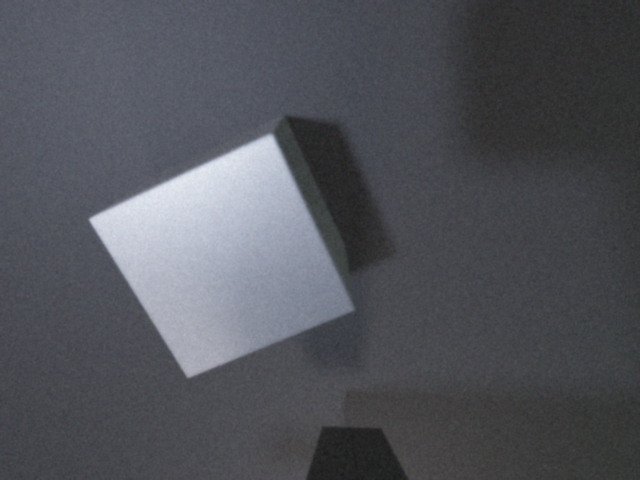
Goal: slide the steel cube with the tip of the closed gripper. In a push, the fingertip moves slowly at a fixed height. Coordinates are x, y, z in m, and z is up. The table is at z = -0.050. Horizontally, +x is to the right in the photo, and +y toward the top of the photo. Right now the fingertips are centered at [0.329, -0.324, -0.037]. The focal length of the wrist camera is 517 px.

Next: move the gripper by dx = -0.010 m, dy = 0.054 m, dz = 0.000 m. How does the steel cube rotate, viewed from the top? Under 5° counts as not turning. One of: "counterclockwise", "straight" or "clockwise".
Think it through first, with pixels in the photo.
The push goes from [349, 453] to [300, 210].
In the photo, it goes mostly up.
The center of mass is at [240, 235]. Projected to the push's height, it's at [241, 231].
The push's line passes right of the center of mass.
Pushing up, right of the center of mass, turns it counterclockwise.
Answer: counterclockwise

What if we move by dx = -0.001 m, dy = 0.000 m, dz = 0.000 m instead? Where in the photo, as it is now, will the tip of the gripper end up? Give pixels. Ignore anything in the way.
[342, 453]
